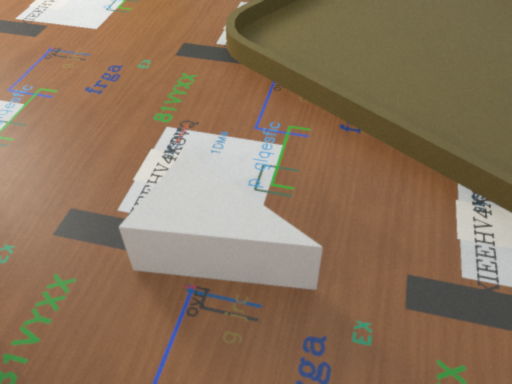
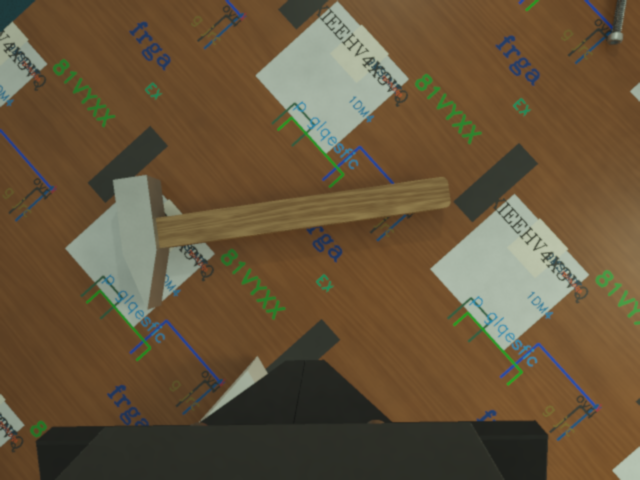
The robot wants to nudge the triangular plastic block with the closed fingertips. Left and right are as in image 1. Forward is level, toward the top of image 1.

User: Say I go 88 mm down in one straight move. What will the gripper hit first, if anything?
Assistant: Nothing
